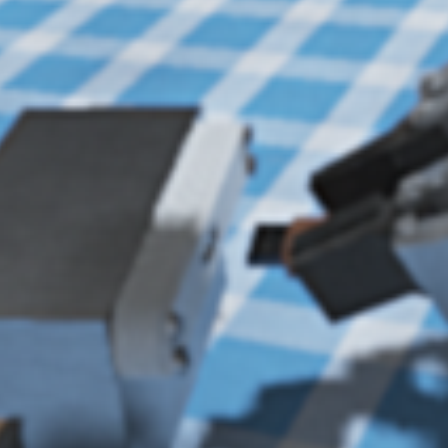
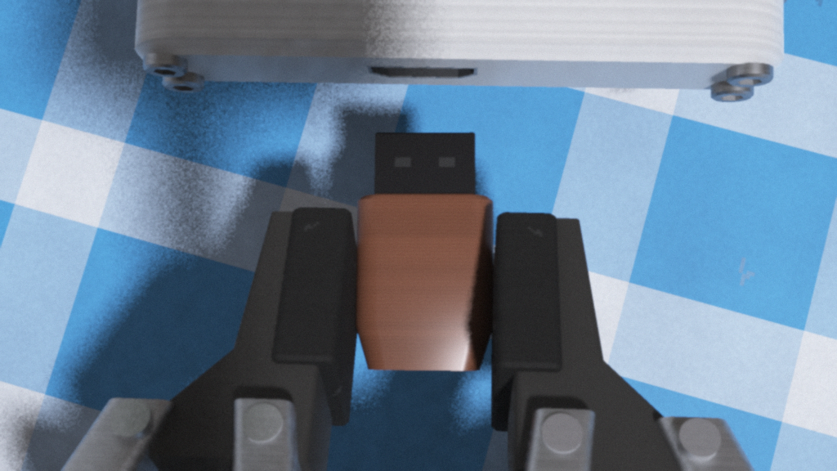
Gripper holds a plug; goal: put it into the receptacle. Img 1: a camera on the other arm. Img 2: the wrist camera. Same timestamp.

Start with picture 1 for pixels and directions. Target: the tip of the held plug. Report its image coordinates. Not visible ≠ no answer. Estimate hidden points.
(250, 247)
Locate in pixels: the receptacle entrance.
(210, 246)
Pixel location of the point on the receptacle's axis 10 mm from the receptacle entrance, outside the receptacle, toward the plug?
(254, 246)
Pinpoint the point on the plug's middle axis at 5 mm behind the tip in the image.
(272, 247)
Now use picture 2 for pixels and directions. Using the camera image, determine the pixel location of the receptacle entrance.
(422, 72)
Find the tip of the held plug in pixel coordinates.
(425, 135)
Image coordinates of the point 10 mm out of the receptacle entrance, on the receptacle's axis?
(420, 141)
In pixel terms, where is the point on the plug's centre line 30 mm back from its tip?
(424, 348)
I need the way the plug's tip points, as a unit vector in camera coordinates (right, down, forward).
[0.01, -0.99, 0.12]
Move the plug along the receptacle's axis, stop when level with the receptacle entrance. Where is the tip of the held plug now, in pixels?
(427, 73)
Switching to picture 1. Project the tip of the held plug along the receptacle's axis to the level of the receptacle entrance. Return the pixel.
(211, 247)
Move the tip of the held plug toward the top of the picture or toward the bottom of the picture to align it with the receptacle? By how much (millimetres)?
Up, 0.3 mm
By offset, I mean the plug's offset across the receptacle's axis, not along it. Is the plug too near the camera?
No
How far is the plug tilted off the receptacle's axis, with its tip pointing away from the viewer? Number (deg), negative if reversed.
-1
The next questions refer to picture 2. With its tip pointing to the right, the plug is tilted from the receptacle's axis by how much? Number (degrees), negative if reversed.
-1
